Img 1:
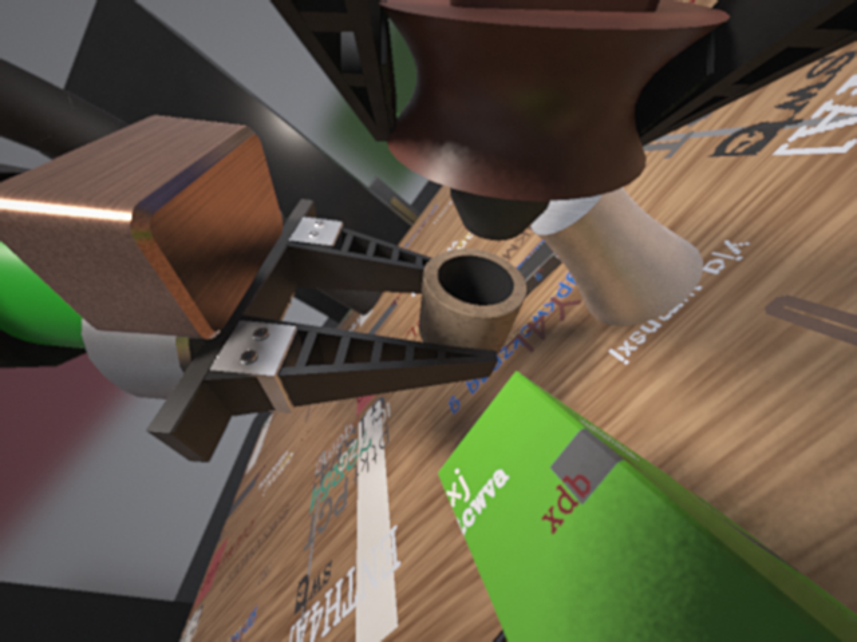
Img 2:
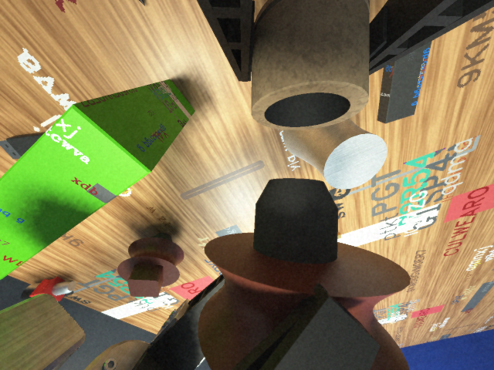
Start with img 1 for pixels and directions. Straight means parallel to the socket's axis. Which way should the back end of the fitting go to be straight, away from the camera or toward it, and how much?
Away from the camera, 4 degrees.
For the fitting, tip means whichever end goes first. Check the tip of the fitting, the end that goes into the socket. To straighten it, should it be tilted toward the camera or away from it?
Toward the camera
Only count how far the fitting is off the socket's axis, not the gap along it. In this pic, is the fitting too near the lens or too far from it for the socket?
Too near
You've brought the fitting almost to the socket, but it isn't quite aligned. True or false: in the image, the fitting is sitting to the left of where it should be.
False
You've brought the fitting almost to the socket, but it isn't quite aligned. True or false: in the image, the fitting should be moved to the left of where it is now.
True
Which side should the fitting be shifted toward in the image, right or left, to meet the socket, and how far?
Left, 1 mm
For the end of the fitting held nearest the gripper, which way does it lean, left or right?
left
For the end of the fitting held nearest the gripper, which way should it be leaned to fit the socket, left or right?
right
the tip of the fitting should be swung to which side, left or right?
left
